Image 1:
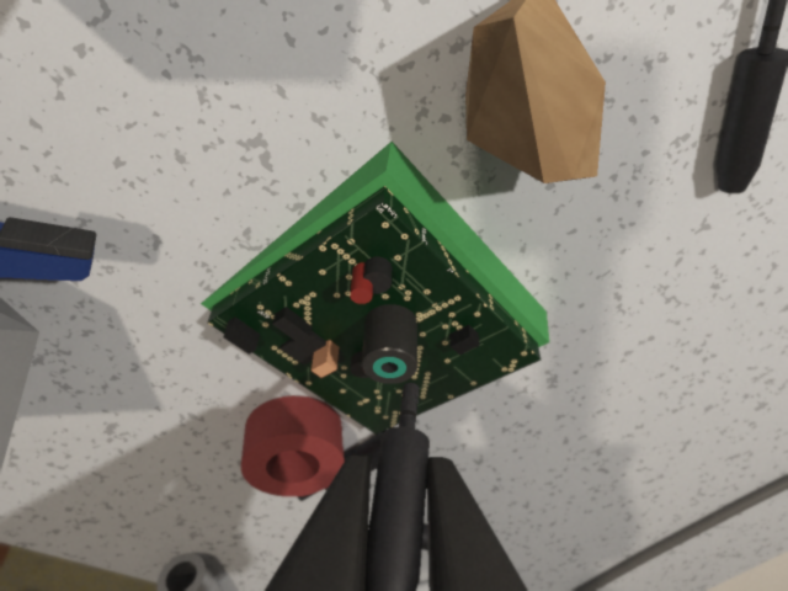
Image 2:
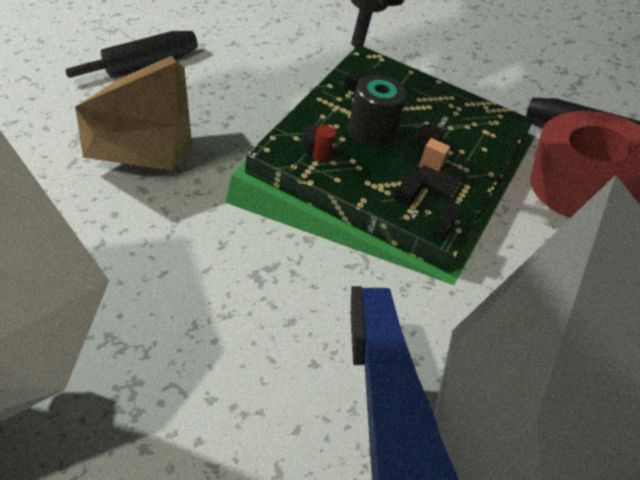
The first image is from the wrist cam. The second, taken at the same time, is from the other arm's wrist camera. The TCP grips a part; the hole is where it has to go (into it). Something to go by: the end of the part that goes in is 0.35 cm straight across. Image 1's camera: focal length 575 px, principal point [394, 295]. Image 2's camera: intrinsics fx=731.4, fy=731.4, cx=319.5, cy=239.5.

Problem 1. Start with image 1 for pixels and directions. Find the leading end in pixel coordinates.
[411, 386]

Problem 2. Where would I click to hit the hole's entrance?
[389, 367]

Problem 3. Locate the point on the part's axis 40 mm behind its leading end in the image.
[391, 571]

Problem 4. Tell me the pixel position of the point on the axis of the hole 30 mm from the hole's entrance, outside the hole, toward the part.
[386, 480]

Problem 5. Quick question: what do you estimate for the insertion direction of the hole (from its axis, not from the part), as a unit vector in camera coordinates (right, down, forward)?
[0.02, -0.70, 0.72]

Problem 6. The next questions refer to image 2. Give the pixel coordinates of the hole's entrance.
[382, 89]

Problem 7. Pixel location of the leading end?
[357, 45]

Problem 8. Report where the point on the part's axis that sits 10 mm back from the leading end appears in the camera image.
[365, 13]

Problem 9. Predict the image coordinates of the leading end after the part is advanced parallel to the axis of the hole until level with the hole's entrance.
[349, 80]

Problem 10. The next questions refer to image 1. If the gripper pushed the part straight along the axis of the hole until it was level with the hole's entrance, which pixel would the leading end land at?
[411, 347]

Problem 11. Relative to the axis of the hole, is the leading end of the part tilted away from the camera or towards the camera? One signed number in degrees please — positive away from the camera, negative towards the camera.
0.7

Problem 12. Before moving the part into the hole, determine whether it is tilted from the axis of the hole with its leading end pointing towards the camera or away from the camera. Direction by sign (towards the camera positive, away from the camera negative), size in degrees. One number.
-0.7

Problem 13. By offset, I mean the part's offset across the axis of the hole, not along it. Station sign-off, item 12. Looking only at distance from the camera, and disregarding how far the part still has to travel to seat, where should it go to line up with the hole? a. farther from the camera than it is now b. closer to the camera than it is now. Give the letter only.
a

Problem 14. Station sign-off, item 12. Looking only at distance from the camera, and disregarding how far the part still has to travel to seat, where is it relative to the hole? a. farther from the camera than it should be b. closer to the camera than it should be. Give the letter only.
b

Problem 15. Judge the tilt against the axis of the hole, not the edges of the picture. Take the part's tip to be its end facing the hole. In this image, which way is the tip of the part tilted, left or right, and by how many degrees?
Right, 5.2 degrees

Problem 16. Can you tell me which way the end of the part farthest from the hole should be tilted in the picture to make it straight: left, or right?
Right
